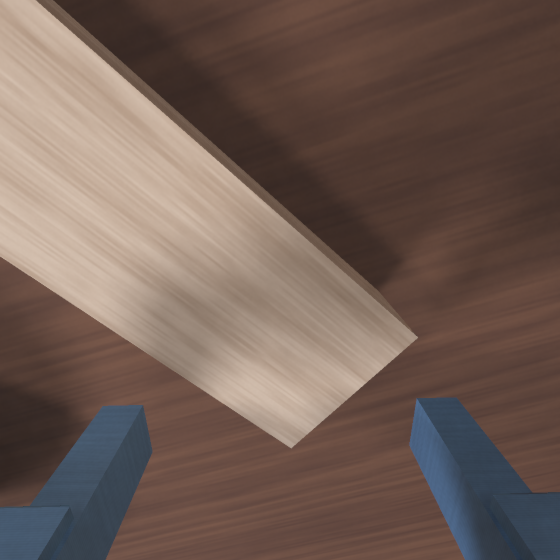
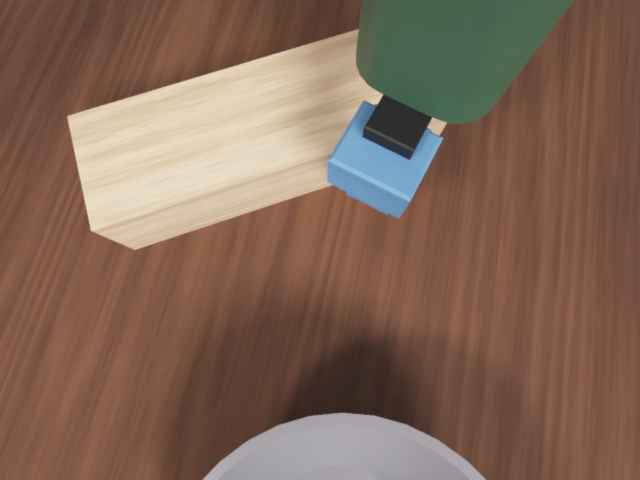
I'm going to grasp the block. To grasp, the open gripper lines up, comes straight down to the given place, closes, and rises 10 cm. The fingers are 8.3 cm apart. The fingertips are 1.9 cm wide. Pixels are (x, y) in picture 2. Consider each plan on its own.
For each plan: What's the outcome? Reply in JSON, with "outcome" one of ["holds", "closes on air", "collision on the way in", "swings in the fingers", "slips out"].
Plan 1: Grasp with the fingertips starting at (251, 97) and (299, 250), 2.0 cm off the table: {"outcome": "collision on the way in"}
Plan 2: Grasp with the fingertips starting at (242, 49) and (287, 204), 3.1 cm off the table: {"outcome": "holds"}
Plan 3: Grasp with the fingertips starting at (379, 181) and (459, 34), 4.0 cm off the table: {"outcome": "closes on air"}
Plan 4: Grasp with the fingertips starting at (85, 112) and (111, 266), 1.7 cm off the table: {"outcome": "holds"}
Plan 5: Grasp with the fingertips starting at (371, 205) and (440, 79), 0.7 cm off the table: {"outcome": "slips out"}
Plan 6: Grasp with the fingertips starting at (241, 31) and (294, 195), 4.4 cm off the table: {"outcome": "closes on air"}
